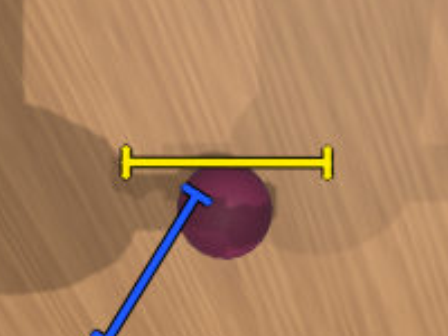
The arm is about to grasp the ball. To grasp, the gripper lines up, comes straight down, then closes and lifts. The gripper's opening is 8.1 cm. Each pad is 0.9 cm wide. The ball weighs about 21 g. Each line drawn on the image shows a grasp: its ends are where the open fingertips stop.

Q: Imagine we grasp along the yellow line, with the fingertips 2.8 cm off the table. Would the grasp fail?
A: Yes.
